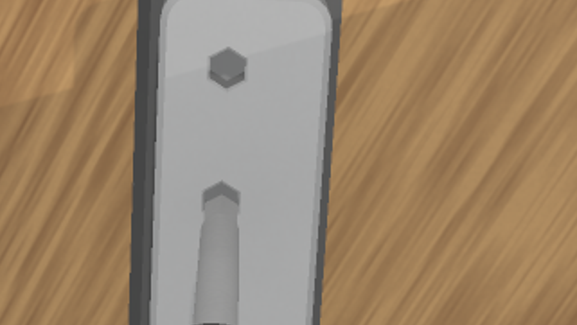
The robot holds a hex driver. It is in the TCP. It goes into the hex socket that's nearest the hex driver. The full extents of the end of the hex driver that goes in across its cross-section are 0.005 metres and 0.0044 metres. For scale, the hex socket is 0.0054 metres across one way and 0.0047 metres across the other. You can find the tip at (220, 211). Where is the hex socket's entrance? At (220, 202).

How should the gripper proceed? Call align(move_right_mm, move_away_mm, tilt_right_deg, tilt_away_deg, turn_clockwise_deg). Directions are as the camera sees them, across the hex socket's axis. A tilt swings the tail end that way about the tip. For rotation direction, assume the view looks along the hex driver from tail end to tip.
align(0.0, 0.0, 0, 0, 0)
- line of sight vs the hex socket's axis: 15°
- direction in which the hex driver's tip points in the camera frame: [0.00, -0.36, 0.93]
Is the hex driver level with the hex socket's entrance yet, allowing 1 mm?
no
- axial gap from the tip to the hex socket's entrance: 4.8 mm
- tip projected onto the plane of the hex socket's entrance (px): (221, 202)
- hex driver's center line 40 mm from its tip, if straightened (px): (216, 305)
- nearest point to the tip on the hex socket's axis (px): (220, 211)
